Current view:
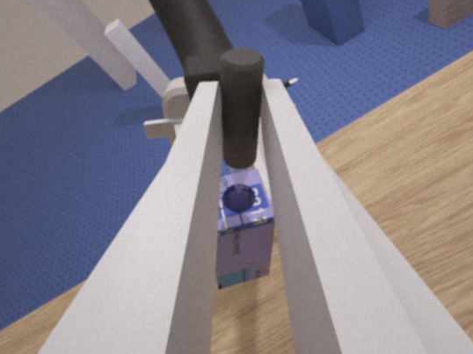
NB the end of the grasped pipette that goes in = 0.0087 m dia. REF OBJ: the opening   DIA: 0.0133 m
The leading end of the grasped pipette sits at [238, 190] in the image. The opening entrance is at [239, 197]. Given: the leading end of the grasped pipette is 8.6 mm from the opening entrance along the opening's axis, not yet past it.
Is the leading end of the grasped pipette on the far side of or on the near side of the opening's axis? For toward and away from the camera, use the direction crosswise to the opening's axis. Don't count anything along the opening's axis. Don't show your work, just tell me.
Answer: near side

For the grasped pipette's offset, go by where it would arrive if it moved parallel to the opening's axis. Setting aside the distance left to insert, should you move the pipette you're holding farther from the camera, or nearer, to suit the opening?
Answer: Farther
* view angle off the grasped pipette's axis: 36°
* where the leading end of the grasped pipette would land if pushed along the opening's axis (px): [239, 203]

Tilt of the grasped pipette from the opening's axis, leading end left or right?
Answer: left

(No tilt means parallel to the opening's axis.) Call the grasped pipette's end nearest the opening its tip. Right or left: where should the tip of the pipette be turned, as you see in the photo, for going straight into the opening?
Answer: right
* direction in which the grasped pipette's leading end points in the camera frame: [-0.03, 0.78, 0.63]
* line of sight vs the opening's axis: 34°
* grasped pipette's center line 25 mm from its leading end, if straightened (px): [237, 142]
